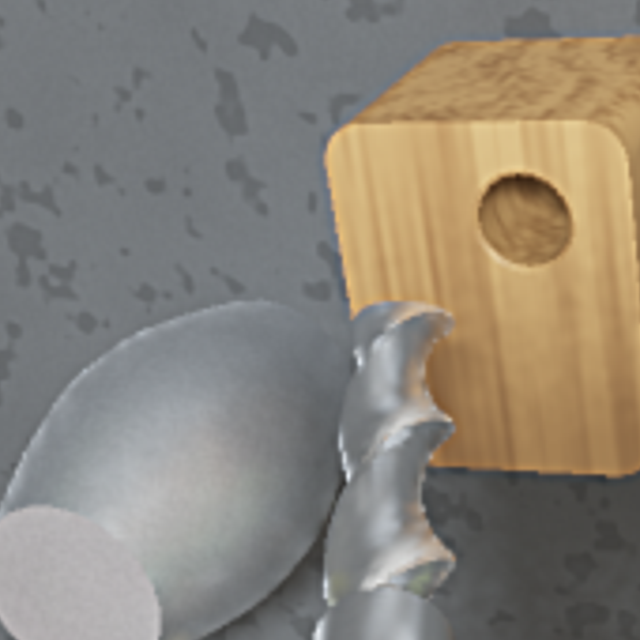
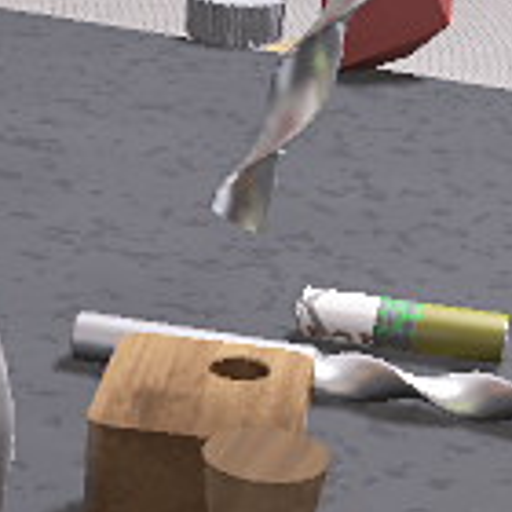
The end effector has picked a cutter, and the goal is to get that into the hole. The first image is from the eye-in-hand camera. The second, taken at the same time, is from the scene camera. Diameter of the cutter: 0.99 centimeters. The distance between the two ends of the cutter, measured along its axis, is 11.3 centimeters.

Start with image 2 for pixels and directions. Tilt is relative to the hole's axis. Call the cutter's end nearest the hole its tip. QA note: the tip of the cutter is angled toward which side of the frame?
Left
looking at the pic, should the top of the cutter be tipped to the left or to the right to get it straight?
left
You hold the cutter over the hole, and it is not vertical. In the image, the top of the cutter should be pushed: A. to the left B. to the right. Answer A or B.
A
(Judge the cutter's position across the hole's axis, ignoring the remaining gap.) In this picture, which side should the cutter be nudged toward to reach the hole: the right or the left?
It should be nudged toward the right.
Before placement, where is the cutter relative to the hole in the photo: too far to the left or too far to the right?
It's too far to the left.
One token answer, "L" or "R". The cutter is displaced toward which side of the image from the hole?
L
